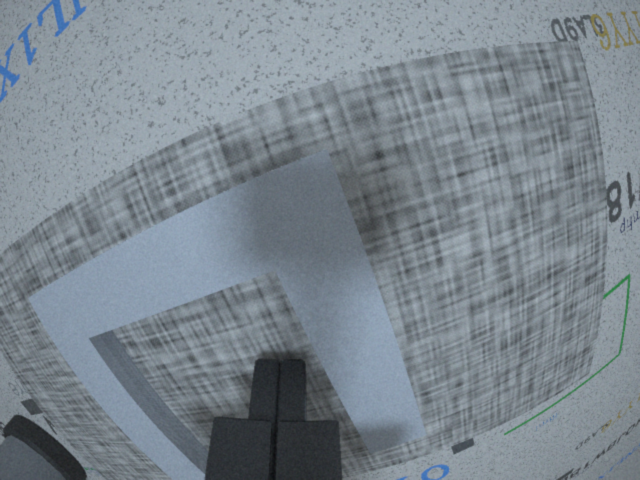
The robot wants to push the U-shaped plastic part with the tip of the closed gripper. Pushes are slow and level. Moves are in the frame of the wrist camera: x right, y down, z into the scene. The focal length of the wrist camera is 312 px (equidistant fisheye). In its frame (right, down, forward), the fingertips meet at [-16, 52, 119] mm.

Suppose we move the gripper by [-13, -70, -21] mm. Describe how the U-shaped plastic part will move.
It slides, and turns counterclockwise by about 15° (seen from above).

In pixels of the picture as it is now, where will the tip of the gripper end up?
[232, 184]

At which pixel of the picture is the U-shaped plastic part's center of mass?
[201, 353]

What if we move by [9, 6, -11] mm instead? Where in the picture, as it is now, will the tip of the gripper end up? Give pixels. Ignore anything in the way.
[302, 393]

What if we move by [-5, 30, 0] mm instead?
[272, 426]

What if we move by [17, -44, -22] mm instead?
[324, 264]
